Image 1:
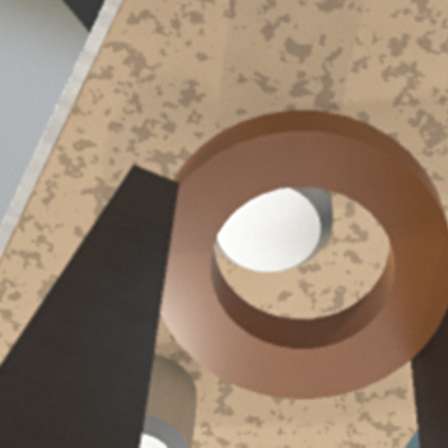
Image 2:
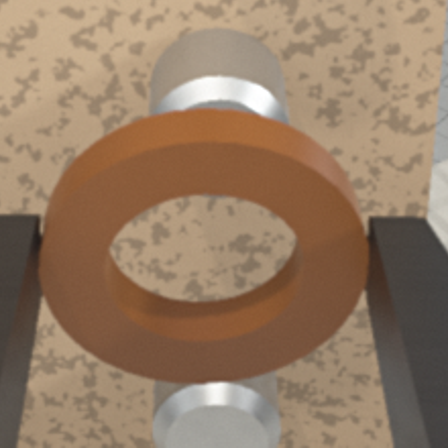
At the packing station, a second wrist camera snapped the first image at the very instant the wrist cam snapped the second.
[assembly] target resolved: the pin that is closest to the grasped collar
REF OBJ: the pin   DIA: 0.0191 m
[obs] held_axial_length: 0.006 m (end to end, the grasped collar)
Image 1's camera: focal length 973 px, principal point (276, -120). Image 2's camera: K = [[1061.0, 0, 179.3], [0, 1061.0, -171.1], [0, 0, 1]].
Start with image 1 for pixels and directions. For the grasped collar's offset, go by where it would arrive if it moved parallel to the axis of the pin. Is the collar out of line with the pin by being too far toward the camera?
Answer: Yes

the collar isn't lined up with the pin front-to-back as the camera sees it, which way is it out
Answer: forward, toward the camera

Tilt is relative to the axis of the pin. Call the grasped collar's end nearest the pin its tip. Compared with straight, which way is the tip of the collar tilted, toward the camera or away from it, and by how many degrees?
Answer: Away from the camera, 5°

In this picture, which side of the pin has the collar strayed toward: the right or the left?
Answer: It has strayed toward the right.
